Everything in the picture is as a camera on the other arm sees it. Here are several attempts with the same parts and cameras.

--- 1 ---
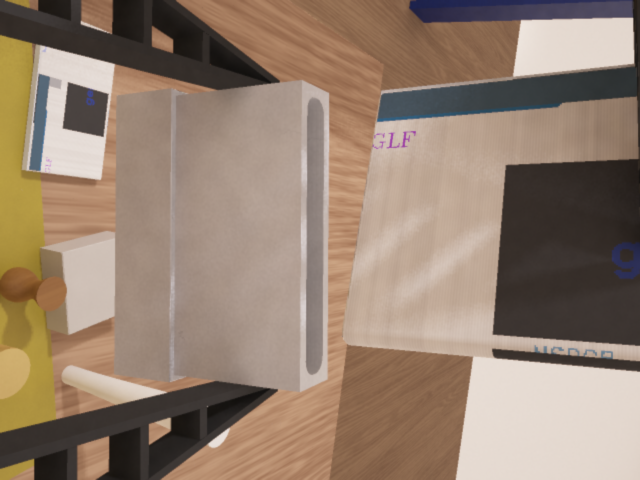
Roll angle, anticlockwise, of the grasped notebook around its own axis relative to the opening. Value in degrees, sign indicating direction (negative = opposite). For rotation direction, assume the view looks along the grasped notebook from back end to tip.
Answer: -22
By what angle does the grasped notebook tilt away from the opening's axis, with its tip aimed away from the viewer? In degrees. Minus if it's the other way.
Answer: 0
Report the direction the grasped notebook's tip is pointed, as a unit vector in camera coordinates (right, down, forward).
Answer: [-0.89, 0.00, 0.45]

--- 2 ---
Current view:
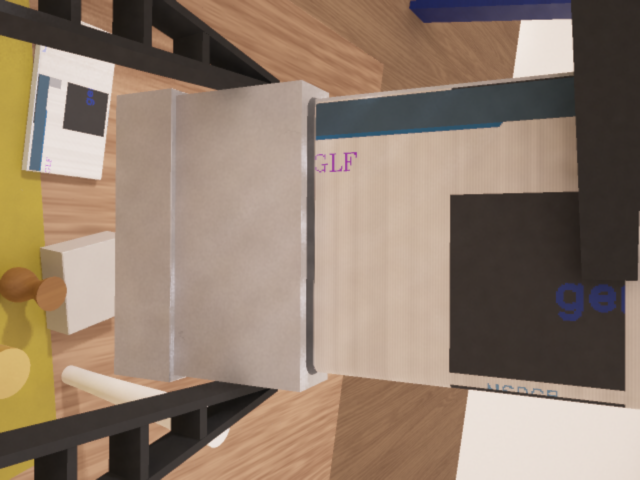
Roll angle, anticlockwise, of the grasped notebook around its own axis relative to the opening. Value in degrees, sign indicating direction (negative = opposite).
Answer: 0
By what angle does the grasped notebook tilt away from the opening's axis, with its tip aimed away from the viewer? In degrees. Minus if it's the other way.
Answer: 0
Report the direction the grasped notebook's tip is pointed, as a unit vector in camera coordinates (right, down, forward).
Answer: [-0.89, 0.00, 0.45]

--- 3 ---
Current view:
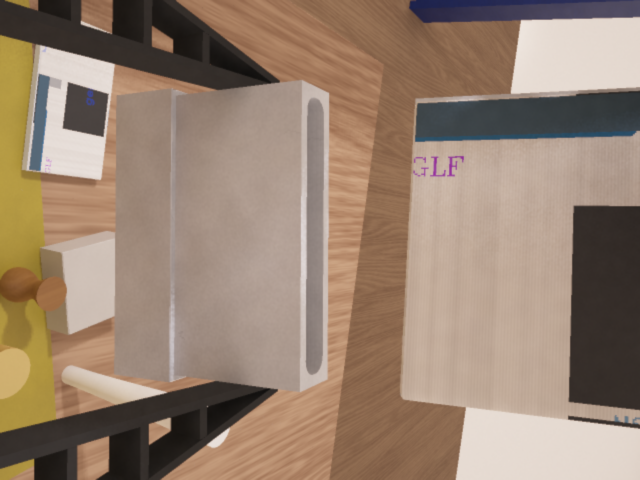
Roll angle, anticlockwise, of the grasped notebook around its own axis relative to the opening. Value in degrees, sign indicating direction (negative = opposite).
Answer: -7
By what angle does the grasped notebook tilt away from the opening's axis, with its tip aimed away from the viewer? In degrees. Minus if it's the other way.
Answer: -6
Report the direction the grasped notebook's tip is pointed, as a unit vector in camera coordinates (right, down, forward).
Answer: [-0.93, -0.03, 0.35]

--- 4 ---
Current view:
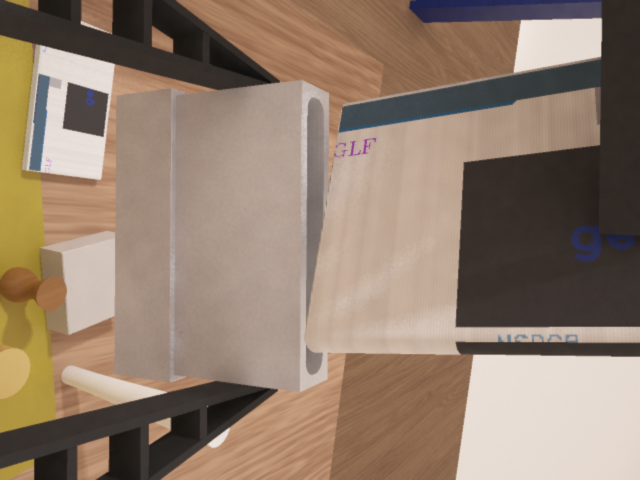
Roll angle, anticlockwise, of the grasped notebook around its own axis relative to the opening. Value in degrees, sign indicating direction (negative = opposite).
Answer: -27
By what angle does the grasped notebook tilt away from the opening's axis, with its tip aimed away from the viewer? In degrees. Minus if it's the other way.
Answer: 0
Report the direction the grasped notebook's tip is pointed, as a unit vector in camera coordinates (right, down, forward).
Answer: [-0.89, 0.07, 0.44]

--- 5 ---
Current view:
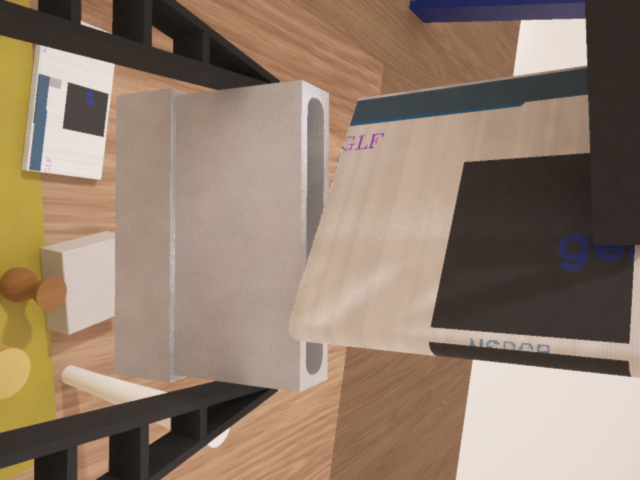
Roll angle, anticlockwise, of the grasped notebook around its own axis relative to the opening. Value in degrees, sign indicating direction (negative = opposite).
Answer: -29
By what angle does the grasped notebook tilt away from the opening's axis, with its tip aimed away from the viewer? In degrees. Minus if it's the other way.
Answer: 6
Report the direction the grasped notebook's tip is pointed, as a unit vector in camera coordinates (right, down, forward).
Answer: [-0.84, 0.01, 0.54]

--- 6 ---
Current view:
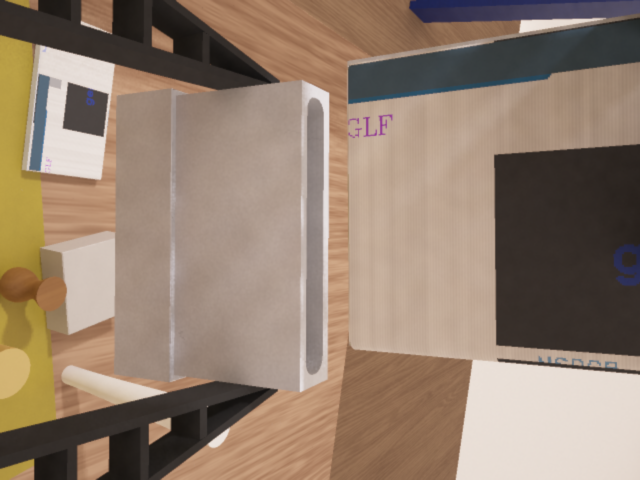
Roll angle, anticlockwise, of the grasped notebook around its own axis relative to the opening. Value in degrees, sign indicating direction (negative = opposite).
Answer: 0
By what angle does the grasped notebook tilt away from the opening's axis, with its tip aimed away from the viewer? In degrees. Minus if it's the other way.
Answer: 2
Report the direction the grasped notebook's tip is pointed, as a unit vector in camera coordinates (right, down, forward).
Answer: [-0.88, 0.01, 0.48]

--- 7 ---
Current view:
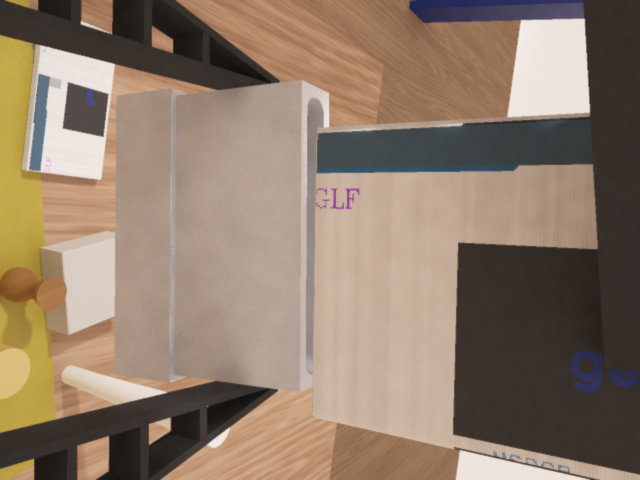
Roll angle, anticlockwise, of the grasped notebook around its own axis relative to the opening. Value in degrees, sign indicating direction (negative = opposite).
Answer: 3
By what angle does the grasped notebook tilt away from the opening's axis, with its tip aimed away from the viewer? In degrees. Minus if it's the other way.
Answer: 4
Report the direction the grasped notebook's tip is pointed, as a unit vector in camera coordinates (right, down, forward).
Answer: [-0.86, -0.04, 0.51]

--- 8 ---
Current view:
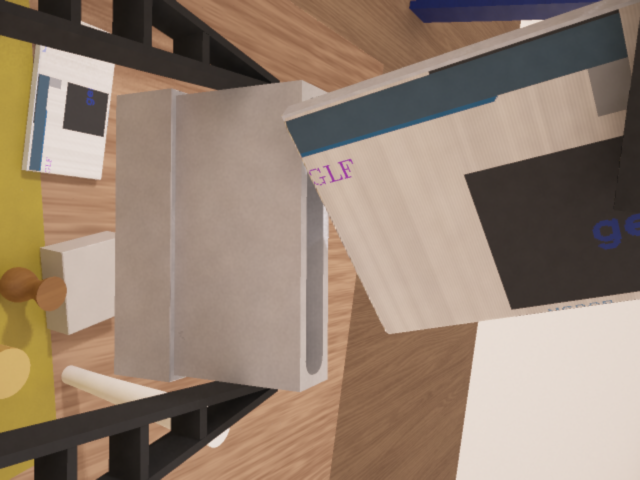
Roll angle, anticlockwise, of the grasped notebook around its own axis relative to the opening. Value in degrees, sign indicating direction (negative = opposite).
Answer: 36
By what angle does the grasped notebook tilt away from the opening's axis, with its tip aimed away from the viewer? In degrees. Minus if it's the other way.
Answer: 0
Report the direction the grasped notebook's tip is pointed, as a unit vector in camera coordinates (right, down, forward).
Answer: [-0.88, 0.20, 0.43]
